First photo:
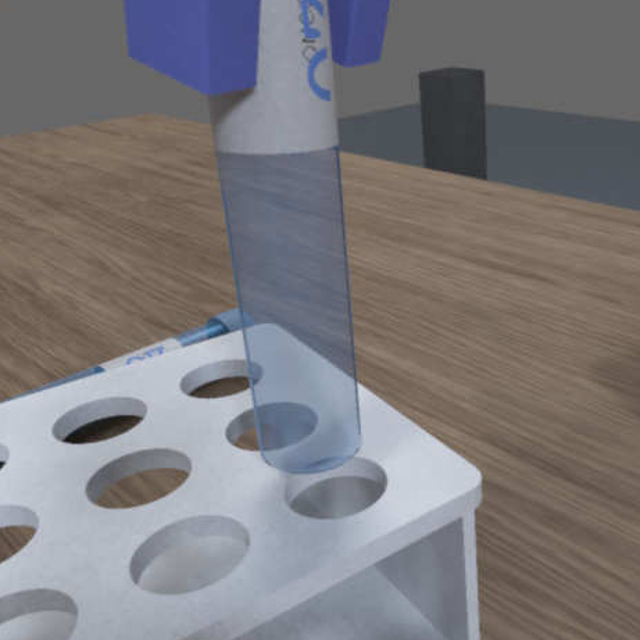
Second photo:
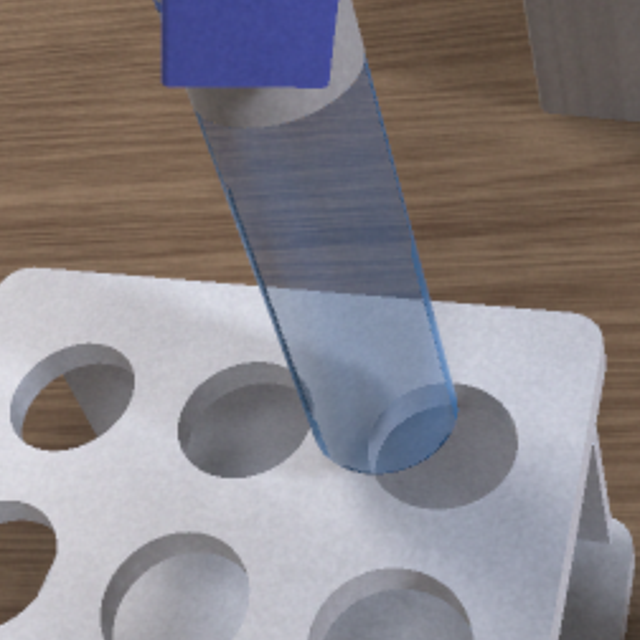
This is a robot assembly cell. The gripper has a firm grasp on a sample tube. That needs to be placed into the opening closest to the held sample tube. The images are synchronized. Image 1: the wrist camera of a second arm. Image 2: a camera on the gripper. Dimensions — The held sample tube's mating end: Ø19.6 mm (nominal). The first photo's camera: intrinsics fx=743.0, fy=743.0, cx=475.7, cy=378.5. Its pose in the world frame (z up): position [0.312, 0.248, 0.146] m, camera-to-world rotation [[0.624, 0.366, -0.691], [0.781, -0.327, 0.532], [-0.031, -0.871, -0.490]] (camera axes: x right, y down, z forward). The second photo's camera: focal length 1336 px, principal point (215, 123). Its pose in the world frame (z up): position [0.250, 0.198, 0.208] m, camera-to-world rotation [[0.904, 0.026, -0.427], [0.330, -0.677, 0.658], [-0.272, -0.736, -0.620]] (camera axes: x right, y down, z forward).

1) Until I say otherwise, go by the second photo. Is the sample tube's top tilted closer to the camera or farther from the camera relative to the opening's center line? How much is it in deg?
Farther, 4 degrees
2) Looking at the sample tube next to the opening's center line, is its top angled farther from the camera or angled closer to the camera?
Farther
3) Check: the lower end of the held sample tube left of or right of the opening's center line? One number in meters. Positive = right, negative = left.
-0.006
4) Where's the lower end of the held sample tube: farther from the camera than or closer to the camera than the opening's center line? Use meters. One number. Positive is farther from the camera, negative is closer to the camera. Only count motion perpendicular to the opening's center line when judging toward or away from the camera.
0.002
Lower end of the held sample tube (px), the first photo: (312, 449)
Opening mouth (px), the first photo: (336, 485)
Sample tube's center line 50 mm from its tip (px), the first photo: (283, 193)
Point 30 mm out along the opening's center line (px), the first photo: (315, 349)
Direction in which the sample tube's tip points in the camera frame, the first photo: [0.00, 0.90, 0.44]
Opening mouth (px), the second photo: (441, 443)
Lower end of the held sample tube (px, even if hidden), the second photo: (385, 418)
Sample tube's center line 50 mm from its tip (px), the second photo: (293, 128)
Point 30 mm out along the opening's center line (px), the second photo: (399, 297)
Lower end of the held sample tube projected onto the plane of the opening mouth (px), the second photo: (393, 443)
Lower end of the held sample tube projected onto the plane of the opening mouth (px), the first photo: (316, 472)
